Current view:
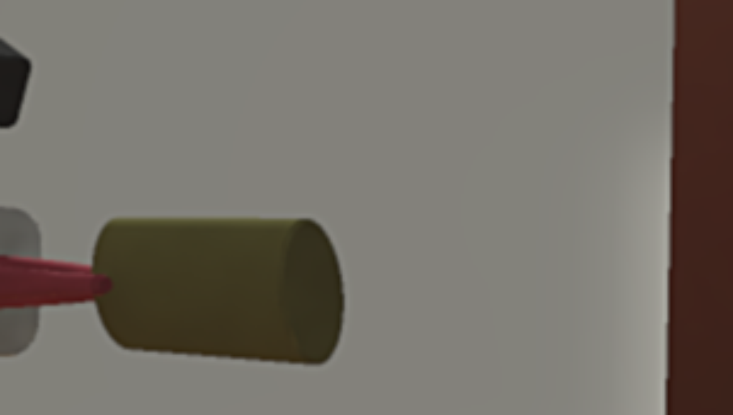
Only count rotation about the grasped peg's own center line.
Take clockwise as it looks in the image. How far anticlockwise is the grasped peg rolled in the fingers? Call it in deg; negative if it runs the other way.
13
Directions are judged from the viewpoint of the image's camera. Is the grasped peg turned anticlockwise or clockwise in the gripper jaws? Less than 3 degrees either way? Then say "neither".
Anticlockwise
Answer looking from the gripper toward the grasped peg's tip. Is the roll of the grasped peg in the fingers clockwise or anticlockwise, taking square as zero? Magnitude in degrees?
Clockwise, 13 degrees
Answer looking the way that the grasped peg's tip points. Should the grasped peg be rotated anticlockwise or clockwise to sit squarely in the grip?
Anticlockwise
